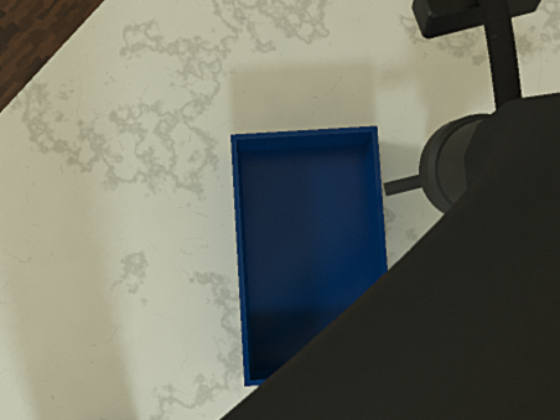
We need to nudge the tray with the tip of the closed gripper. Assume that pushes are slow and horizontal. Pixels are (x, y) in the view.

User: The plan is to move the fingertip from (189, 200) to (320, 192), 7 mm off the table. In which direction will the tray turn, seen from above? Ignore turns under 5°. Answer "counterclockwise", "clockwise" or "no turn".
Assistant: clockwise
